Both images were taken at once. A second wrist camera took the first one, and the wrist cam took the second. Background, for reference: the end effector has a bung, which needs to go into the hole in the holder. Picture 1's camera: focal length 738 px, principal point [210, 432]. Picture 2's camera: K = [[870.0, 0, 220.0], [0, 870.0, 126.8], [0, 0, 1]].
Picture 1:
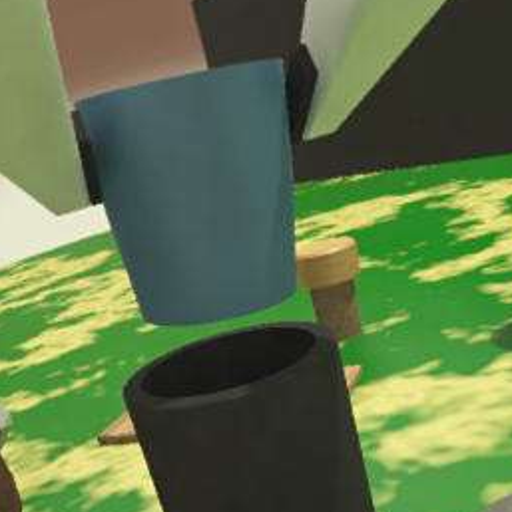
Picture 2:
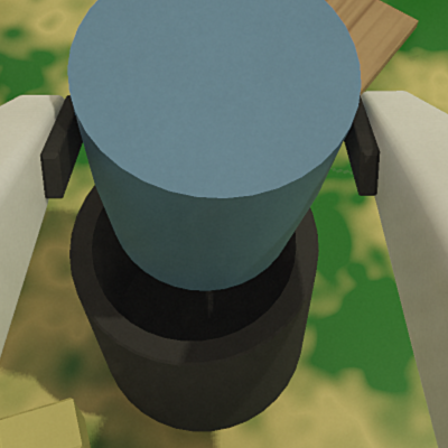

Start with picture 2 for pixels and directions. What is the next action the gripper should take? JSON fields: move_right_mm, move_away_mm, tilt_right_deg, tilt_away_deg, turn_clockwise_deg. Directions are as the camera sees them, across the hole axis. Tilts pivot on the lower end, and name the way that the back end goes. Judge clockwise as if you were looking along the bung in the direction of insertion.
{"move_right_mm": -2.1, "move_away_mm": -1.6, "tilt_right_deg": -4, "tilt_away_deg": 2, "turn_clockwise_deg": 0}
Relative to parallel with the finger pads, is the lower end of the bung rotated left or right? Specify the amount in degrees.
left, 4°
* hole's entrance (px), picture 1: [226, 359]
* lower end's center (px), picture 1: [219, 301]
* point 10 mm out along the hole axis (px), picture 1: [212, 309]
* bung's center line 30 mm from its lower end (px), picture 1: [186, 131]
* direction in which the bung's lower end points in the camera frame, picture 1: [0.19, 0.90, 0.39]
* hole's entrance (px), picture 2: [193, 241]
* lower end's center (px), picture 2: [203, 202]
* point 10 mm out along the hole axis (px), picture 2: [191, 214]
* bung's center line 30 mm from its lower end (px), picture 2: [212, 100]
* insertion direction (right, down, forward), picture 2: [0.02, 0.53, 0.85]
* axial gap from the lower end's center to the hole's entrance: 10.6 mm
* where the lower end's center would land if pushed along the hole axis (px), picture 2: [205, 231]
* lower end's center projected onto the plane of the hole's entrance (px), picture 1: [234, 354]
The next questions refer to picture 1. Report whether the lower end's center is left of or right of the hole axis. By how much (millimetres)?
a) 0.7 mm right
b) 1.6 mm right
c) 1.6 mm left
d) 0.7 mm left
b
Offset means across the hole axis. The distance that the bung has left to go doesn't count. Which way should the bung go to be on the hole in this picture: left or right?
left
